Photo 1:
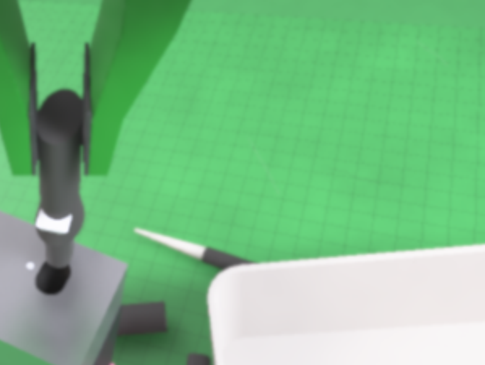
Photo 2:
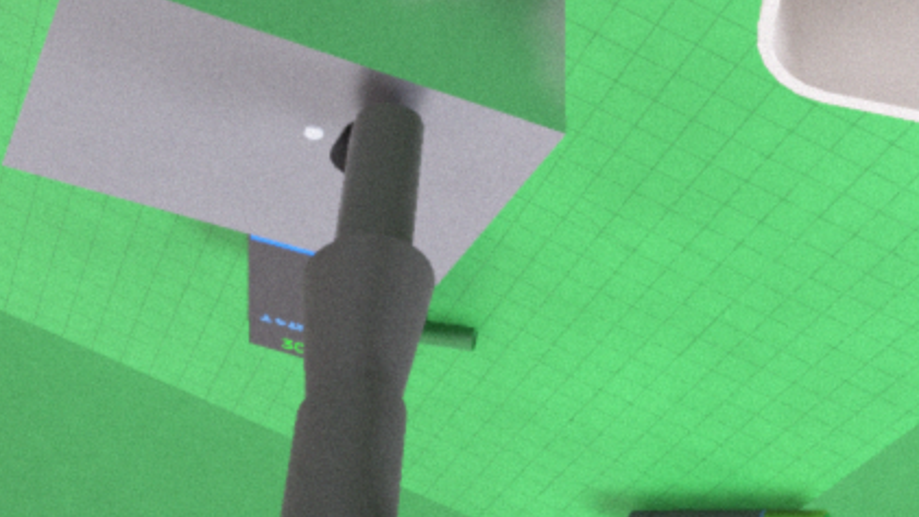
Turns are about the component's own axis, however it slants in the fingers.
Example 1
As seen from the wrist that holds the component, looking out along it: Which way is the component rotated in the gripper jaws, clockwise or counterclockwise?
Clockwise
